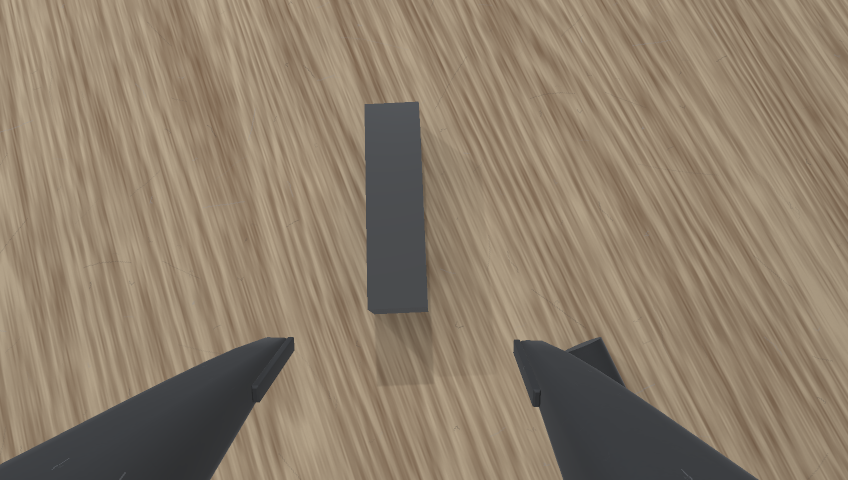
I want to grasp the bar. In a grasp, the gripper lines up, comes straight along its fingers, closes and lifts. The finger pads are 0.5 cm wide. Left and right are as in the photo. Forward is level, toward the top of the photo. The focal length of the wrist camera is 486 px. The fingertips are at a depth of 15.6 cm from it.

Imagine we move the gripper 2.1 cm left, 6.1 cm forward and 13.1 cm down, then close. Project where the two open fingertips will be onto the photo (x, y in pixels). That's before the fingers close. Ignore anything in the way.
(326, 247) and (440, 247)

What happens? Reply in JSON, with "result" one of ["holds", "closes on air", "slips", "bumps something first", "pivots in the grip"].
{"result": "holds"}
